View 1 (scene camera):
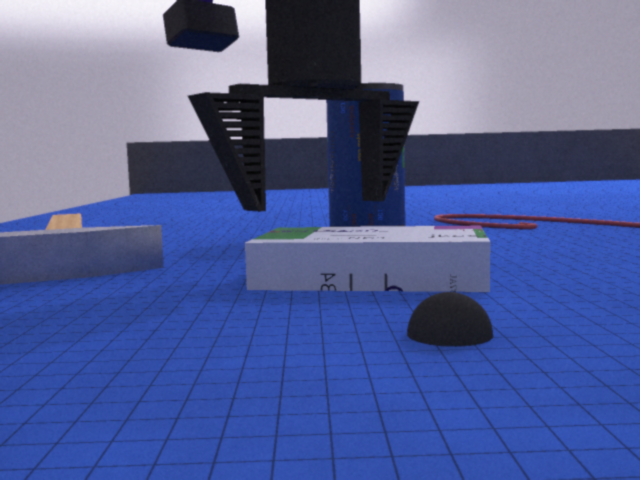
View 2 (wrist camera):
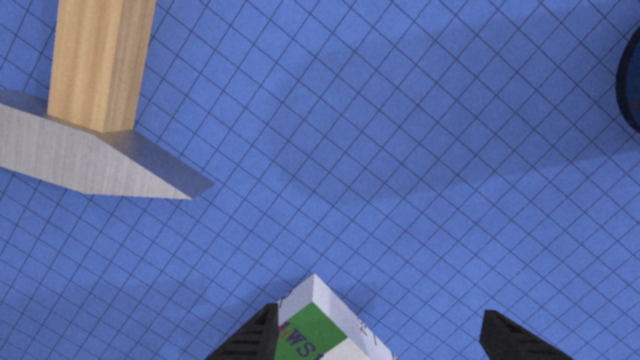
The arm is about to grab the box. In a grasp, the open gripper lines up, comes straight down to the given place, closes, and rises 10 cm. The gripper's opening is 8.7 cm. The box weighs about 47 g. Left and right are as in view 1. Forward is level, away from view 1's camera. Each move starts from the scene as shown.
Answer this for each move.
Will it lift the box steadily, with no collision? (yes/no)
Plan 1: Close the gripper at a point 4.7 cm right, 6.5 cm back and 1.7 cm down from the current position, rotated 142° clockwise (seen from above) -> yes
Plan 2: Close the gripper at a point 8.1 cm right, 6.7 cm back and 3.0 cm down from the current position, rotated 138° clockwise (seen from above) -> yes
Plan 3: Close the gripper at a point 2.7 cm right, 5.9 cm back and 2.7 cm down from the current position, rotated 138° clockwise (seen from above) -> yes
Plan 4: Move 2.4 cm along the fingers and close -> no
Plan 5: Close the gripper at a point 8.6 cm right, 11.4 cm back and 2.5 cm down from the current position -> no
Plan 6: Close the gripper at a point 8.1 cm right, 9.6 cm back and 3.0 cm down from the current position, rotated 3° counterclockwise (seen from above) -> no
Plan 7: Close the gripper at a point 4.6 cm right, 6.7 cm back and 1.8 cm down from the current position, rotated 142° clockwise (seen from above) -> yes
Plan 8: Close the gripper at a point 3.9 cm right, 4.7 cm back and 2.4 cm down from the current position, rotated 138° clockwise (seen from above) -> no
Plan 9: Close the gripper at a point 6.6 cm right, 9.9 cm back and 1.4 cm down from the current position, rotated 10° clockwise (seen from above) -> no
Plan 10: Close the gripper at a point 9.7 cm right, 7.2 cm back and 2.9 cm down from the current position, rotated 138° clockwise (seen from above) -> no
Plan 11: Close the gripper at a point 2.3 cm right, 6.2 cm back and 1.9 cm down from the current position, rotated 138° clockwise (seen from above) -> yes
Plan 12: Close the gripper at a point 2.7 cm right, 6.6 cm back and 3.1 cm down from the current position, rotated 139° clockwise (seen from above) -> yes
